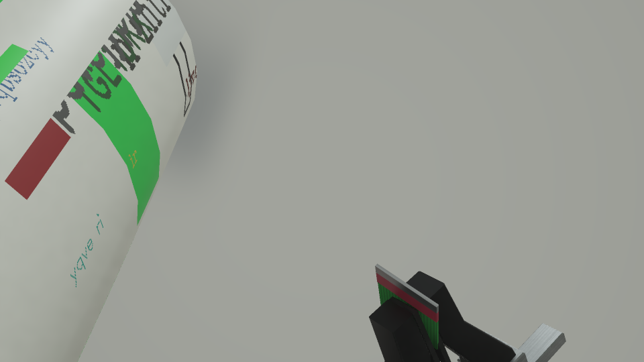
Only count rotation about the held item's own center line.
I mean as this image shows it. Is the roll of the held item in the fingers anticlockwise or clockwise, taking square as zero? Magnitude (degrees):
6 deg anticlockwise
